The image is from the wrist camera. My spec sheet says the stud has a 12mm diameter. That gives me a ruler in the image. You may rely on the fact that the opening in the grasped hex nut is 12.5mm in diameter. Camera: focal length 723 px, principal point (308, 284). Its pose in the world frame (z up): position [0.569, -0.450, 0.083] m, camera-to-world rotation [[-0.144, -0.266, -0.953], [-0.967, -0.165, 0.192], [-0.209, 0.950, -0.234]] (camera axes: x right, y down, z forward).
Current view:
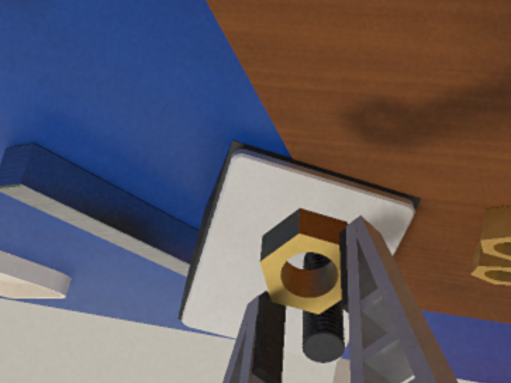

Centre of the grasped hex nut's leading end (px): (309, 248)
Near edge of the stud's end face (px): (323, 333)
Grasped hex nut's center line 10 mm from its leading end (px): (309, 275)
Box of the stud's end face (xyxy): [302, 333, 344, 363]
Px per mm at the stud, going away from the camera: 2.7
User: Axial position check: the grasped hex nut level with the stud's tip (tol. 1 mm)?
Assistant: No
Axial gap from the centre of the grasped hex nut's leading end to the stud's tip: 10.5 mm
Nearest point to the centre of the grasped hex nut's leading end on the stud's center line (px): (324, 376)
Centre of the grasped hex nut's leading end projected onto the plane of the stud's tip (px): (309, 222)
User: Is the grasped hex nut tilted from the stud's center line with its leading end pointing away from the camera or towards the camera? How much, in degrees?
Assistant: 0 degrees
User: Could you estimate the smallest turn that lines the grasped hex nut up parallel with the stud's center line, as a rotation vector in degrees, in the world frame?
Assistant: [0, 0, 0]
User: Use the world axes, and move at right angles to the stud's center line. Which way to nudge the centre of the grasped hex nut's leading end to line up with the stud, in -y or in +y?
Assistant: -y
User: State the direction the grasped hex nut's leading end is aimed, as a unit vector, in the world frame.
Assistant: [-0.58, 0.25, -0.77]
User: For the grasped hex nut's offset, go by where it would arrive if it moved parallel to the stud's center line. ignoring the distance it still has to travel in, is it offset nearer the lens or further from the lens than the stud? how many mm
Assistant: nearer the lens, 41.1 mm
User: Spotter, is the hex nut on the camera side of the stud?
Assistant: Yes
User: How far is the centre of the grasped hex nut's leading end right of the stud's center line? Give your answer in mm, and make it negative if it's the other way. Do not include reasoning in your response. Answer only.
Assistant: -3.2
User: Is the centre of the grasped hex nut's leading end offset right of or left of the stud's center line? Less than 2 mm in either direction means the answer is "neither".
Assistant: Left
